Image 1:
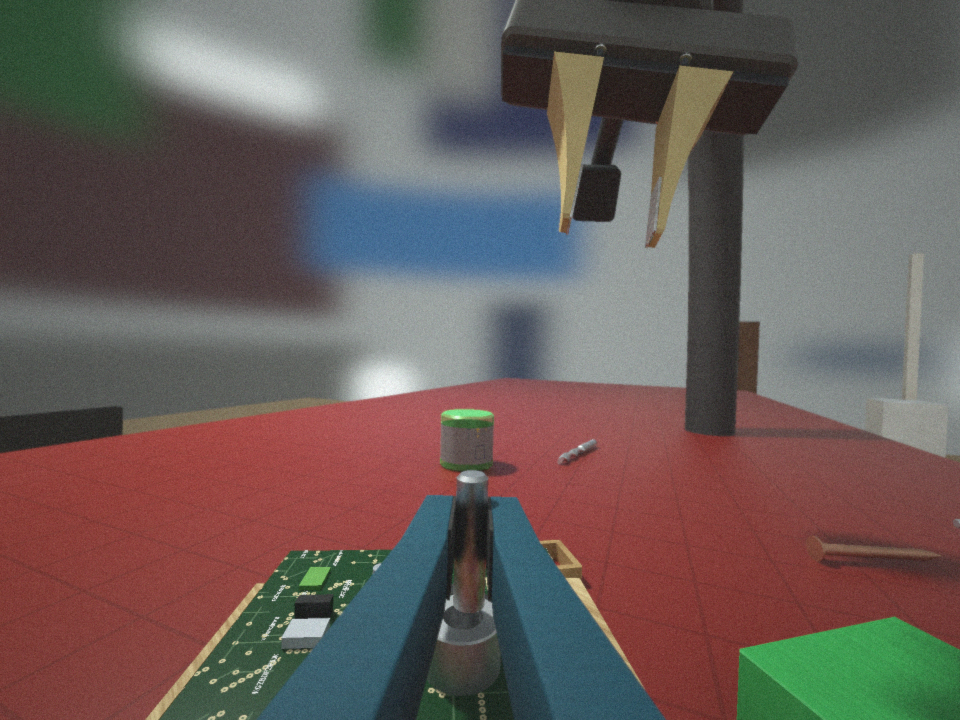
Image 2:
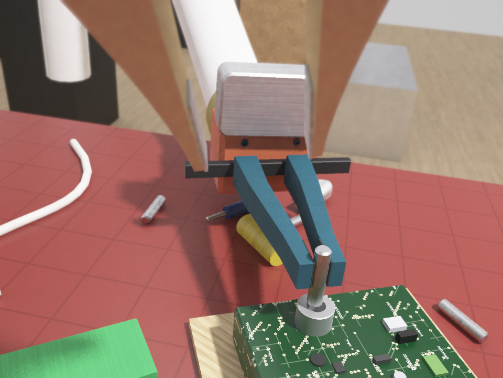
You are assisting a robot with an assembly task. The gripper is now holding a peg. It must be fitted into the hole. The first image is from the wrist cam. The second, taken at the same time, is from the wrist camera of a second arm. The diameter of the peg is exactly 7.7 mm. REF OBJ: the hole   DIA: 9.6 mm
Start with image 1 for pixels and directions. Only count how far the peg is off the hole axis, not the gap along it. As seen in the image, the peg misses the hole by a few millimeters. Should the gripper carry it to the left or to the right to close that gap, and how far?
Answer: To the left, 1.3 mm
